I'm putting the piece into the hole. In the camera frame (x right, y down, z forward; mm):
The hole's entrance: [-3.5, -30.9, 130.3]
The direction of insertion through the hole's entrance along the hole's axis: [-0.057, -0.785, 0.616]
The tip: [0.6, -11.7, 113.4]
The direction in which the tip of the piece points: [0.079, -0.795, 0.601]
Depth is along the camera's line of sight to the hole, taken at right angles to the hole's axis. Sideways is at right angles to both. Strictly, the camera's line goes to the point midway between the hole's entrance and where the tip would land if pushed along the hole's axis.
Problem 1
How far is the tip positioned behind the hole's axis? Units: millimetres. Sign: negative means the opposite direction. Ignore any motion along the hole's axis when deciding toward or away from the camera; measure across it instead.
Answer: -1.4
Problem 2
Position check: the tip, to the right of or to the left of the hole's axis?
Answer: right
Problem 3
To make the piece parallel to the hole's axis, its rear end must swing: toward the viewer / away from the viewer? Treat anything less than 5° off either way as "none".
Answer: none
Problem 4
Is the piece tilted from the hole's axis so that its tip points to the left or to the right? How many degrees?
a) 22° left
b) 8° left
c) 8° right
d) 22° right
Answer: c
